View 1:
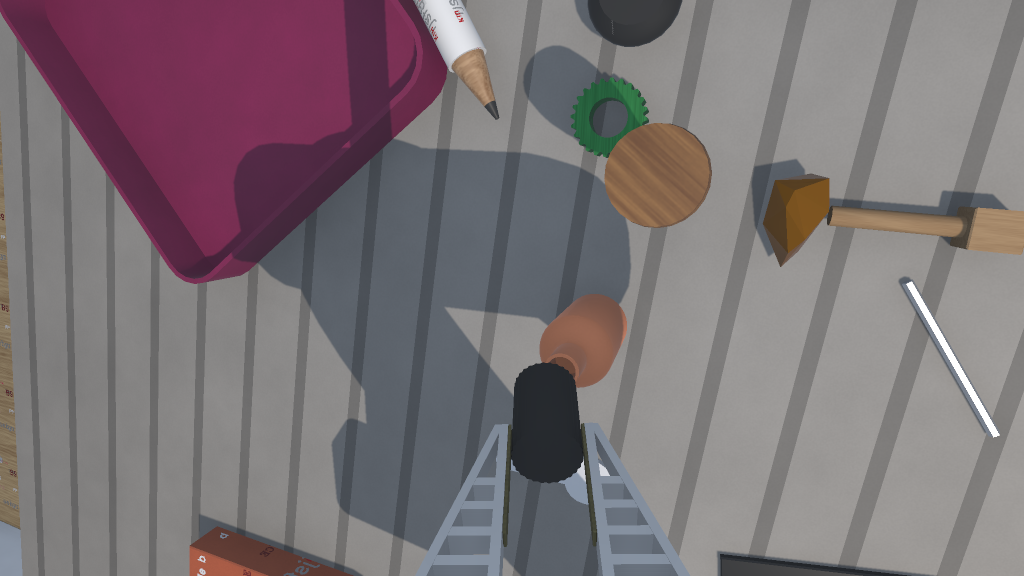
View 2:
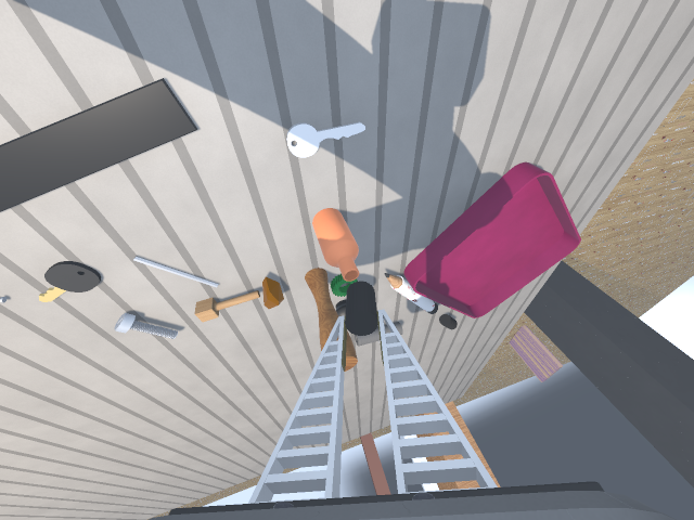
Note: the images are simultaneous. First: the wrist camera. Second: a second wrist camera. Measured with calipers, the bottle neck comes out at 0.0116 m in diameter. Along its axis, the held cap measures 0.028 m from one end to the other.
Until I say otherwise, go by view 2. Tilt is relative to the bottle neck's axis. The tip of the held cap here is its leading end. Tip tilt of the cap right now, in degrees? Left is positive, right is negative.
-13°
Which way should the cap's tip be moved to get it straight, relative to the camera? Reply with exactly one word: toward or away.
toward
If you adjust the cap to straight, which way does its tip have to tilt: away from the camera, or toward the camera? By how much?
Toward the camera, 20 degrees
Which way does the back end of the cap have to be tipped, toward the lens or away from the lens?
Away from the lens
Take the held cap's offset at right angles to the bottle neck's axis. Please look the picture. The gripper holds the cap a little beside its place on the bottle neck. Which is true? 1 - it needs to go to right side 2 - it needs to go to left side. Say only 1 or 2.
2
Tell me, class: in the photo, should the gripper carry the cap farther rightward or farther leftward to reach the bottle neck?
It should carry it farther leftward.
